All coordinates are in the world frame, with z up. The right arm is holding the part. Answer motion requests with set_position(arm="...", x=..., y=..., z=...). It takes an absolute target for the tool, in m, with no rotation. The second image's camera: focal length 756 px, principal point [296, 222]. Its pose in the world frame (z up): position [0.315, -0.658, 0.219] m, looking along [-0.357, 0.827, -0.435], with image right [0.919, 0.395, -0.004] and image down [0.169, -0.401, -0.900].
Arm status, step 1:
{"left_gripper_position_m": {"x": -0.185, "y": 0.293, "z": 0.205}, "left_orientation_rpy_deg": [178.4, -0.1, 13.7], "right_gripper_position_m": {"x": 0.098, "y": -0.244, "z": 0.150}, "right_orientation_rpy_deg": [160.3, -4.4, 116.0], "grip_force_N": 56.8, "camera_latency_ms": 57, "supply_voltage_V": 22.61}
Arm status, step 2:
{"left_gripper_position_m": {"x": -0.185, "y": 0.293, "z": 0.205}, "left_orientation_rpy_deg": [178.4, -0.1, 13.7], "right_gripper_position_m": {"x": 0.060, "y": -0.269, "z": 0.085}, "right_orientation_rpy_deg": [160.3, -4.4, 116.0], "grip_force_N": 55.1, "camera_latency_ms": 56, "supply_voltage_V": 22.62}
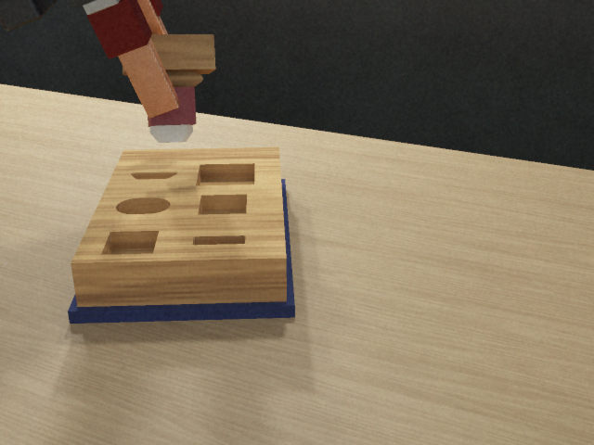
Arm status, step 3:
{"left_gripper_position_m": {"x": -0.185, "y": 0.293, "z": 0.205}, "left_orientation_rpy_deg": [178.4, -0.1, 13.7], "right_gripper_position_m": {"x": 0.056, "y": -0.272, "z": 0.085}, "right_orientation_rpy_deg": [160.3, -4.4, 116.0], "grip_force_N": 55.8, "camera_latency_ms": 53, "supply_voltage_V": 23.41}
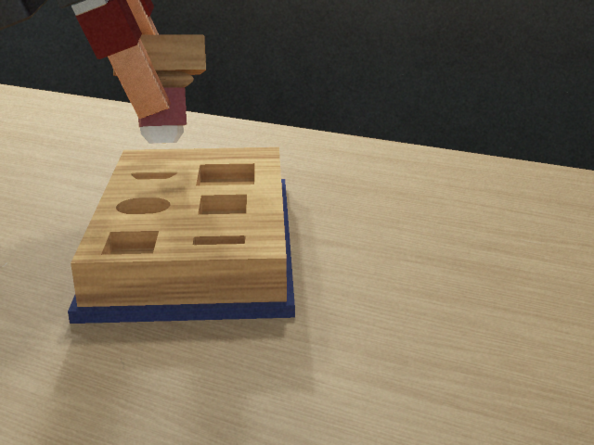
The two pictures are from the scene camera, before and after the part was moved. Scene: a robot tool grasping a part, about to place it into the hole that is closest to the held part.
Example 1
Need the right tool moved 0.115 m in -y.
set_position(arm="right", x=0.056, y=-0.387, z=0.085)
